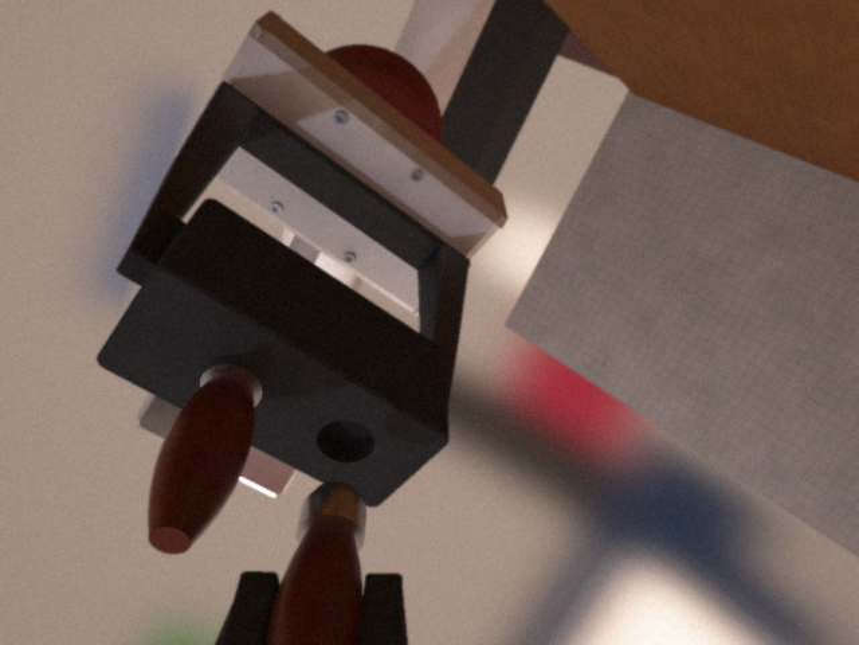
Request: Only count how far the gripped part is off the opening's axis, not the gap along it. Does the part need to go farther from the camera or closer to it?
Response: Farther from the camera, by 3 mm.
